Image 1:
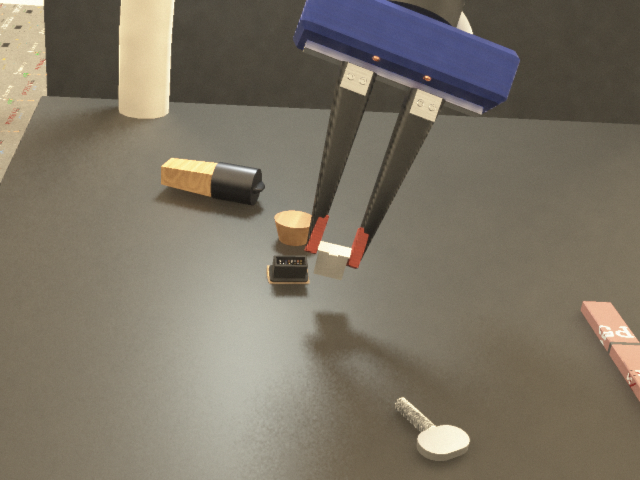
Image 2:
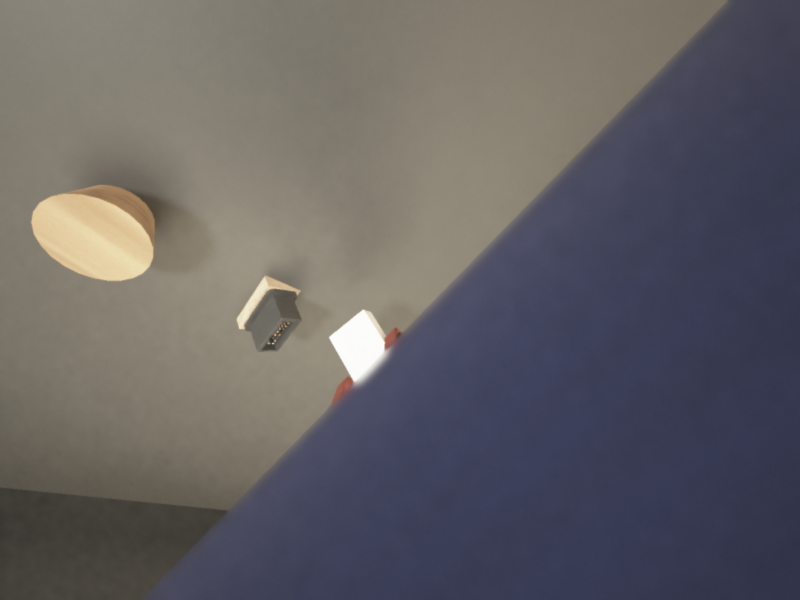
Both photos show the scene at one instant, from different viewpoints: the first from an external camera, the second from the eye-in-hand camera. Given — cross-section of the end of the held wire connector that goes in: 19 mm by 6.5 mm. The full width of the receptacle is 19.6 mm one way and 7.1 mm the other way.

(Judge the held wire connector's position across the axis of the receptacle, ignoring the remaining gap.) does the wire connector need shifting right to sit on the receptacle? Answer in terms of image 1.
no
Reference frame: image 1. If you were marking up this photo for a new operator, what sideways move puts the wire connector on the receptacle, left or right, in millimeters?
Left, 26 mm
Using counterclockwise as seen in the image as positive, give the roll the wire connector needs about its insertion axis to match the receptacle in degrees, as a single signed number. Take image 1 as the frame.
16
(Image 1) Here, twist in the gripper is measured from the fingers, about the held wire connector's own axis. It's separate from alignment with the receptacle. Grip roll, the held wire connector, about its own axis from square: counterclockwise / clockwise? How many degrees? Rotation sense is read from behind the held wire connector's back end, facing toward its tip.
2° counterclockwise
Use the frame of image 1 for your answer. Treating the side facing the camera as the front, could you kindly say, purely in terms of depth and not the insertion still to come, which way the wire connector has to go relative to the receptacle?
Toward the back
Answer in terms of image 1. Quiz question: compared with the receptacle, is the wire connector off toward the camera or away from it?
Toward it
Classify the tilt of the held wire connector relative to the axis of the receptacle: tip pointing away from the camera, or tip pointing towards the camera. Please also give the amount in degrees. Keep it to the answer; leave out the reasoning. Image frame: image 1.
9° away
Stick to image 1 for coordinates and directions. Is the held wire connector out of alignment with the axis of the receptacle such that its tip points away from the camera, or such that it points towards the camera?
away
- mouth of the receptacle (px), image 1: x=290, y=260
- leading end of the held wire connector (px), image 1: x=328, y=273
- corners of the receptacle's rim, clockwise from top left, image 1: x=276, y=256, x=304, y=256, x=305, y=264, x=276, y=264
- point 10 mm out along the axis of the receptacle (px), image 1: x=292, y=250
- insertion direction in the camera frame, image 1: [-0.14, 0.66, 0.74]
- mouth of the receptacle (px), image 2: x=279, y=336
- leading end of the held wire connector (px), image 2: x=349, y=324
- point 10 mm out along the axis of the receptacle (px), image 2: x=286, y=356
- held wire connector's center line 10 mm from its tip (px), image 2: x=361, y=343
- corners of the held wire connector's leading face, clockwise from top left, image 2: x=329, y=337, x=363, y=309, x=370, y=311, x=337, y=338
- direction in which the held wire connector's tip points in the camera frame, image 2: [-0.52, -0.77, 0.36]
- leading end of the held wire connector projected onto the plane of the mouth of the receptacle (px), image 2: x=341, y=306
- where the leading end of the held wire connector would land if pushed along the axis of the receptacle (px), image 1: x=326, y=282
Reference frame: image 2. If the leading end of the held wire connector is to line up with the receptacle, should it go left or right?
left
